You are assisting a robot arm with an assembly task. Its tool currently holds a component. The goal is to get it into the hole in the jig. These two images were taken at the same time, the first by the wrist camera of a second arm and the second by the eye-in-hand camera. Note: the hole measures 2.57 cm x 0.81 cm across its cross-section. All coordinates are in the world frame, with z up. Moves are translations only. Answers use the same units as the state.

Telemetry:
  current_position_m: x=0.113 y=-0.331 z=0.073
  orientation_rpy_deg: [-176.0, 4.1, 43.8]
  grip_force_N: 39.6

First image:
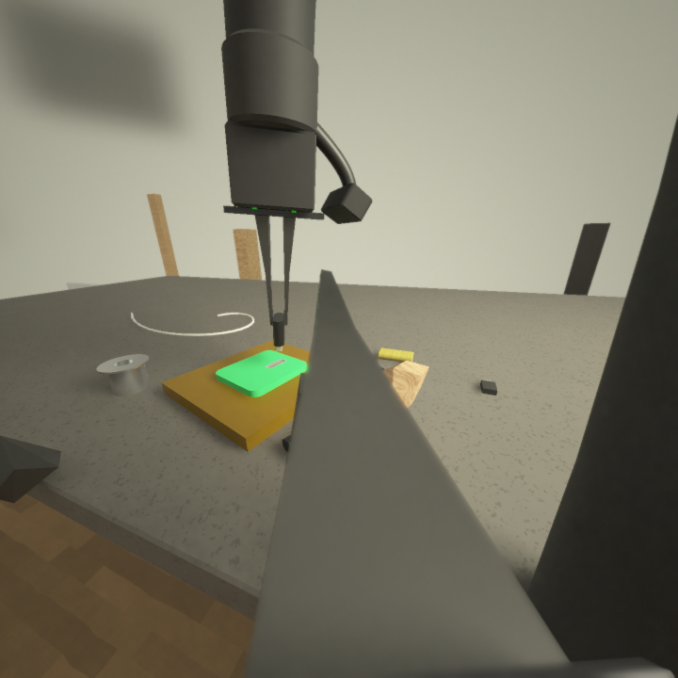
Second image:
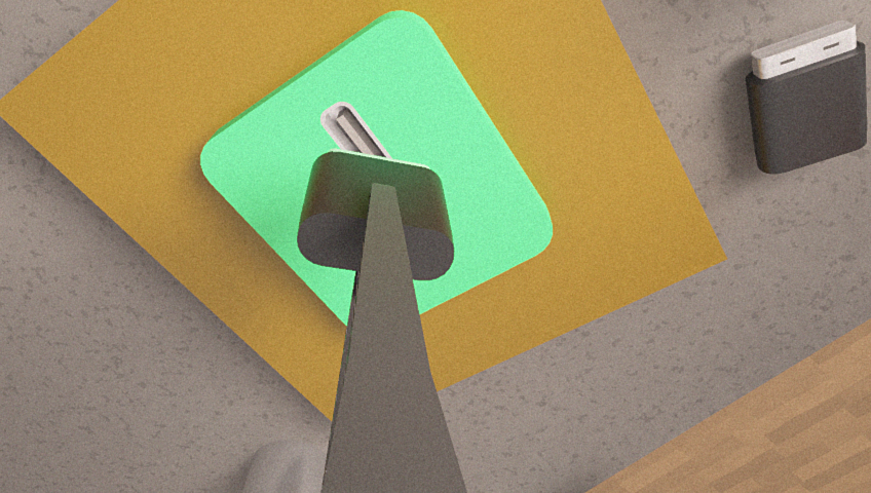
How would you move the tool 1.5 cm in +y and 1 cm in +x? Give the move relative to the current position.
x=0.010 y=0.015 z=0.000
